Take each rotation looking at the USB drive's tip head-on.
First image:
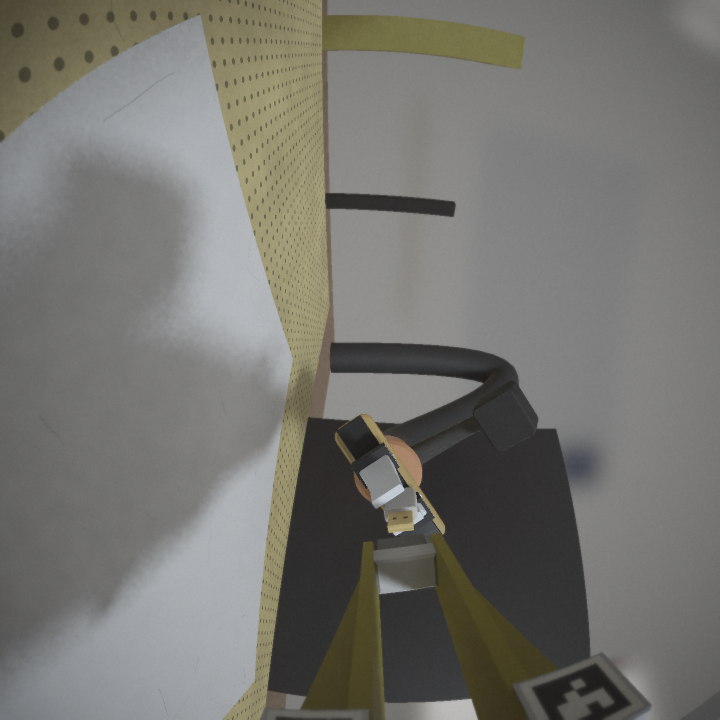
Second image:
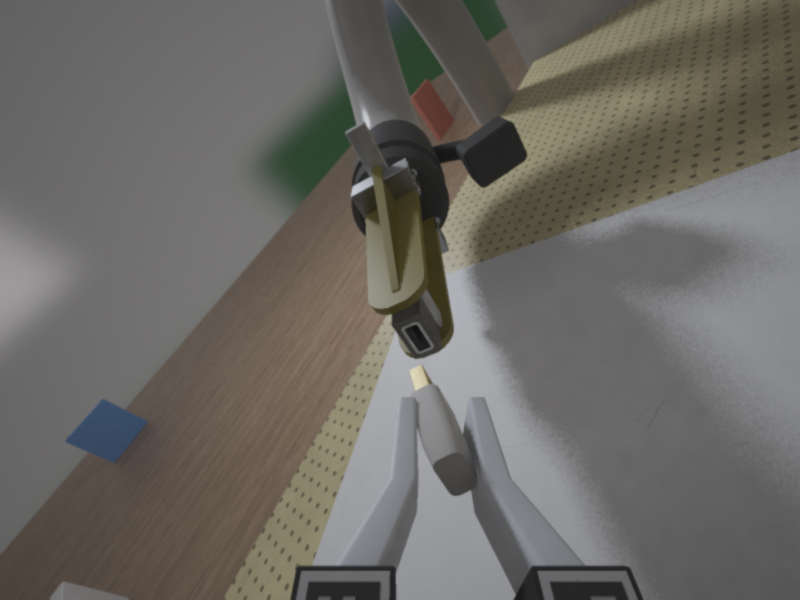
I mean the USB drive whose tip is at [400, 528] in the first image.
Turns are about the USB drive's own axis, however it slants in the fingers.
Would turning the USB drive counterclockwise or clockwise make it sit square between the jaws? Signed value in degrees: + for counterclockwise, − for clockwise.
+26
